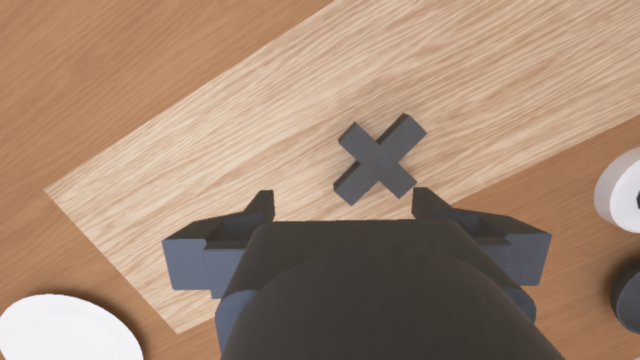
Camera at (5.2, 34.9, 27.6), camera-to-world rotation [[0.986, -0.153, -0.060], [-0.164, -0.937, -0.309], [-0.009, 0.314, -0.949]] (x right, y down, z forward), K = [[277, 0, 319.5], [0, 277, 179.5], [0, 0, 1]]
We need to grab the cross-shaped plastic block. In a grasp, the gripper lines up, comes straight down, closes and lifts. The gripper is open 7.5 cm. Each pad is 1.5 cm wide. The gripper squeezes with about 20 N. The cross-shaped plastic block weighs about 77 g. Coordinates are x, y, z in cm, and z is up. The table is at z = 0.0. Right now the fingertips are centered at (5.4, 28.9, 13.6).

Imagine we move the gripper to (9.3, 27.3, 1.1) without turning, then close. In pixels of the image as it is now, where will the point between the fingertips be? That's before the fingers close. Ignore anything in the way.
(375, 160)

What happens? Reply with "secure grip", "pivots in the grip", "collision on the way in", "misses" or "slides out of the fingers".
secure grip
